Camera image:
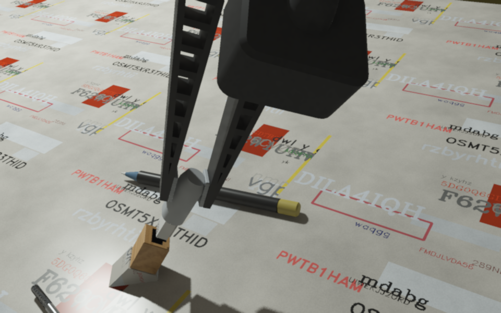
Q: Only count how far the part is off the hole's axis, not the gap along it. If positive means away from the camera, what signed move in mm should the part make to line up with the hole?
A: +2 mm

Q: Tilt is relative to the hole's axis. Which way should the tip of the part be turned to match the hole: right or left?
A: Right

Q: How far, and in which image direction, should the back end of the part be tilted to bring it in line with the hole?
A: 1.6° to the left

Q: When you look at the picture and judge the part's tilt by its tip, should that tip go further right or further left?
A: The tip should go further right.

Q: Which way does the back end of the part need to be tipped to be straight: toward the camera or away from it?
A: The back end needs to be tipped away from the camera.

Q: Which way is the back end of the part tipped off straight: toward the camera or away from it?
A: The back end is tipped toward the camera.
